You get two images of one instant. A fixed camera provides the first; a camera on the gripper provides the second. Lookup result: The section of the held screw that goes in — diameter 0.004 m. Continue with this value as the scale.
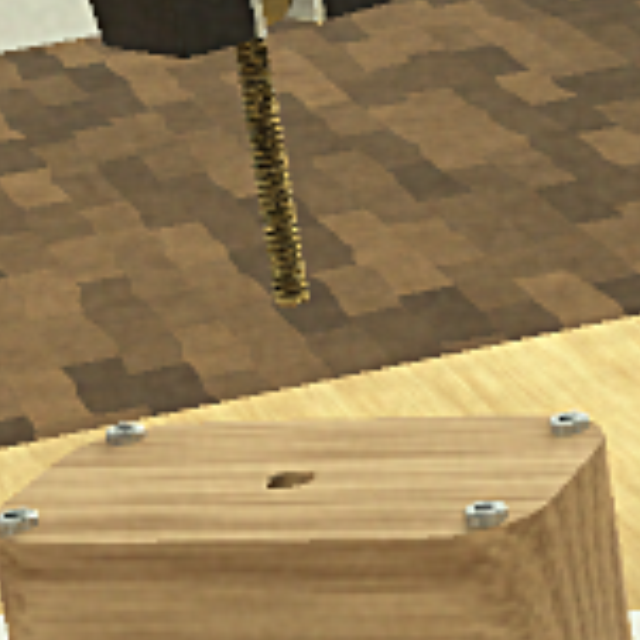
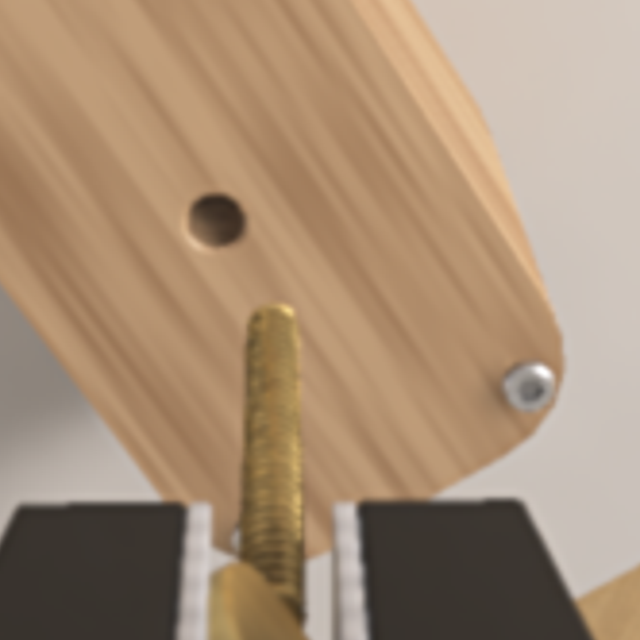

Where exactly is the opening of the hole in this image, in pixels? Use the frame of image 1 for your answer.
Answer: (289, 479)

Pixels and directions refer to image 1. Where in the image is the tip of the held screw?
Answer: (291, 300)

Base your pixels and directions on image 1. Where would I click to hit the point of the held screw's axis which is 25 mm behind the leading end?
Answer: (256, 85)

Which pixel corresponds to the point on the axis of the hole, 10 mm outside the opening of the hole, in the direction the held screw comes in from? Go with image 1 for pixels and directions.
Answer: (275, 396)

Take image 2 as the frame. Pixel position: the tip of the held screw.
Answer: (272, 325)

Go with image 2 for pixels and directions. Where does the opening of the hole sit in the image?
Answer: (215, 223)

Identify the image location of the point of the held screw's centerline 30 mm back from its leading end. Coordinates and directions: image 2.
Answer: (271, 597)

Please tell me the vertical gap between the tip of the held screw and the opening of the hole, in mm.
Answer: 20 mm

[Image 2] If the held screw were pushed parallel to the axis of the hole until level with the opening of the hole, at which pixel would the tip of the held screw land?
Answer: (272, 210)

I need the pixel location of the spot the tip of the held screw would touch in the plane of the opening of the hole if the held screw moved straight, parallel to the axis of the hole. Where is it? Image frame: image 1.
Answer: (318, 464)

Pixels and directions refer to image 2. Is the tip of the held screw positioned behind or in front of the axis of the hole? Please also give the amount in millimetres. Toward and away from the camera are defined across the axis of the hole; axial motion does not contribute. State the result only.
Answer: In front, 1 mm

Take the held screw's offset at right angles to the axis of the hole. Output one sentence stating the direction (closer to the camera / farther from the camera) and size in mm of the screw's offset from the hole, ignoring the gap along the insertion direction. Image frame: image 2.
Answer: The screw is 1 mm closer to the camera.

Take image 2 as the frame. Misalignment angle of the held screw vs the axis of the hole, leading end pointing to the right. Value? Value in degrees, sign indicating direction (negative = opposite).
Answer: 0
